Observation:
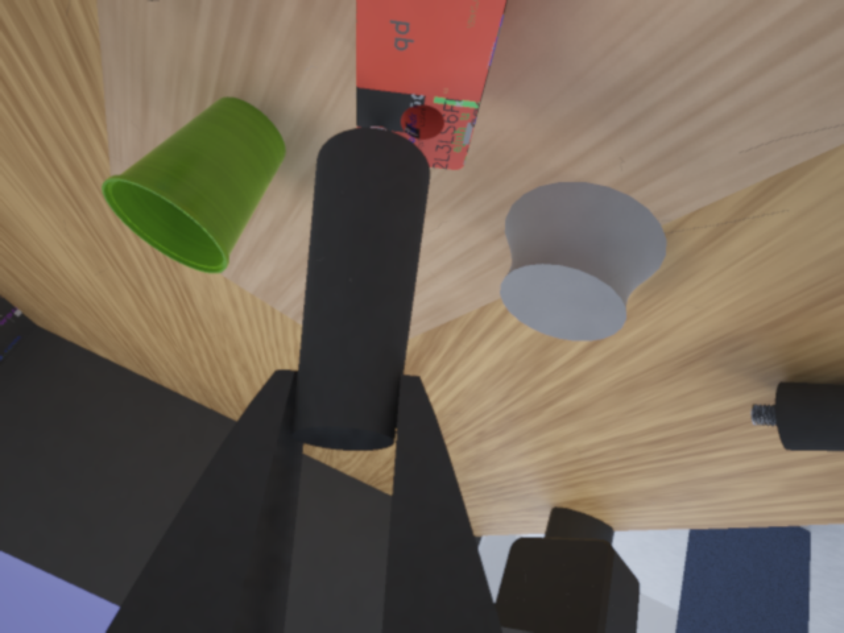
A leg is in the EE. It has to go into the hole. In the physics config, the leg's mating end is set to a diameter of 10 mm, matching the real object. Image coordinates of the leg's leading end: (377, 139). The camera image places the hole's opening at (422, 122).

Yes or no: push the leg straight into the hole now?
No. Move the leg 11.5 mm right and 4.5 mm closer to the camera. Then push it straight in.
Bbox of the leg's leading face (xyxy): [359, 125, 395, 153]
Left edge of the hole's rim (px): (401, 120)
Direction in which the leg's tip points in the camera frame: [0.04, -0.89, 0.46]
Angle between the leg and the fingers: 0°
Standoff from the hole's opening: 3.3 mm
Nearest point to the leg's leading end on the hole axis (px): (422, 131)
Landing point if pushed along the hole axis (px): (378, 131)
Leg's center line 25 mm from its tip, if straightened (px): (369, 214)
